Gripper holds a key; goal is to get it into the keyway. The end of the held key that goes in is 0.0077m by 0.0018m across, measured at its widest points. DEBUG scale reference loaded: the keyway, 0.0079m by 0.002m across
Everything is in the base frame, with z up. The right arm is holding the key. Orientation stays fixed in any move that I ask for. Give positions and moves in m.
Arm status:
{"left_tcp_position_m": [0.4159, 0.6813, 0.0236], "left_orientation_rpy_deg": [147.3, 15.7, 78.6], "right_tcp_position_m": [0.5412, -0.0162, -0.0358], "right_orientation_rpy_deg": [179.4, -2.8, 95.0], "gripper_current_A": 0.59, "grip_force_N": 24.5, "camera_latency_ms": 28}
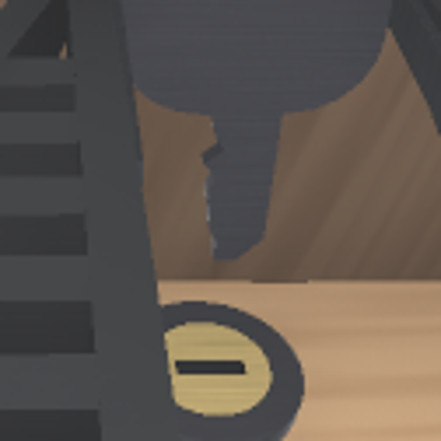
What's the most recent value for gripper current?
0.59 A
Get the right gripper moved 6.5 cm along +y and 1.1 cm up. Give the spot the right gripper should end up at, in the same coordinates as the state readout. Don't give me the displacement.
[0.5412, 0.0488, -0.0248]
